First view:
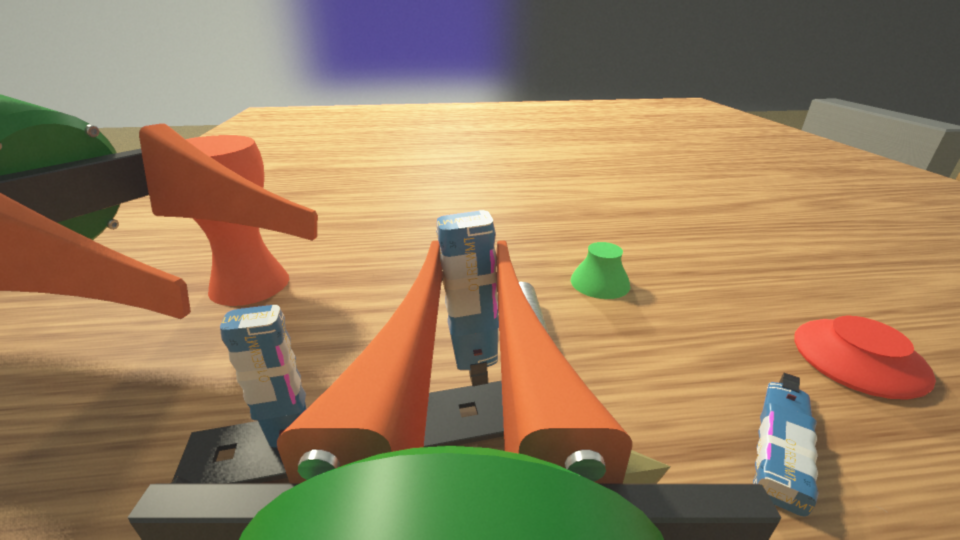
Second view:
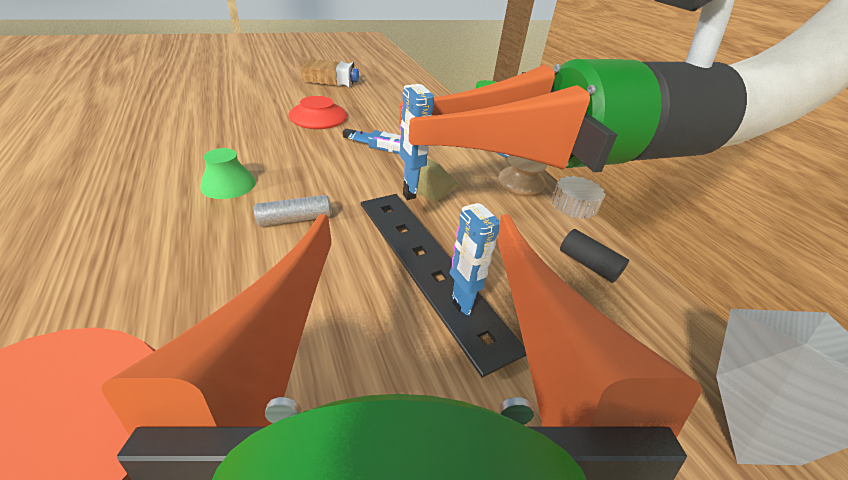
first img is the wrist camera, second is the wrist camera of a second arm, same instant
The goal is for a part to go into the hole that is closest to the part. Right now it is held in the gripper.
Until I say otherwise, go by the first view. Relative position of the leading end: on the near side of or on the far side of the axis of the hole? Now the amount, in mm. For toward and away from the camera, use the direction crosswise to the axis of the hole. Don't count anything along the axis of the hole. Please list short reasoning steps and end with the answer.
The first view: leading end at (478, 379), hole at (468, 409)
The second view: leading end at (409, 196), hole at (402, 228)
Let g be the gap along the axis, d the offset away from the first view's camera, and s the offset to the right in the first view
s ≈ 4.3 mm
In the first view it looks 10.6 mm out along the axis: 0.67 g + 0.74 d - 0.01 s = 10.6
In the second view it looks 19.7 mm out along the axis: 0.78 g - 0.18 d + 0.6 s = 19.7
Solving: g = 20.9 mm, d = -4.5 mm
Answer: Near side, 4.5 mm

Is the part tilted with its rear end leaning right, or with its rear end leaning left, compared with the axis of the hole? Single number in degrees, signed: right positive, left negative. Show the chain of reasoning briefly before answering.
Leading end at (478, 379)
50 mm back along its center line: (468, 264)
If it were straight, that would be at (478, 264)
The difference has a component of 10.2 px left
At about 3.12 px/mm, that's 10.2 / 3.12 = 3.3 mm
Its rear end leans asin(3.3 / 50) = 4° that way, so its leading end points right
Answer: -4

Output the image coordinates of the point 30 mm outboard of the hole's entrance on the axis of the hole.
(467, 353)

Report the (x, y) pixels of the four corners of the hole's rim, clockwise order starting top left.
(458, 404), (474, 401), (478, 414), (461, 417)

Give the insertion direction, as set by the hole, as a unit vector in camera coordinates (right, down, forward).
[0.00, 0.86, 0.51]

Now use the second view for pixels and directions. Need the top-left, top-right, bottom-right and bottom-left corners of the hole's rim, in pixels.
(394, 226), (404, 223), (409, 230), (399, 233)

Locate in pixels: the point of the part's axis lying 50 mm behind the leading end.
(416, 120)

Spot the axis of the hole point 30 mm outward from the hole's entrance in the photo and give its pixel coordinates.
(404, 188)

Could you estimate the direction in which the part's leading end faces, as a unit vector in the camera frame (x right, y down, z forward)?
[-0.10, 0.72, 0.69]

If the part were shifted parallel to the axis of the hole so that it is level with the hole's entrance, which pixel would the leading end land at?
(407, 223)

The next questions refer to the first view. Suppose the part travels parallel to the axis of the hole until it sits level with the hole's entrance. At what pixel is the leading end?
(479, 418)

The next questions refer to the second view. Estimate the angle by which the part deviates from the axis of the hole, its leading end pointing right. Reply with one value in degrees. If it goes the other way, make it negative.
-1
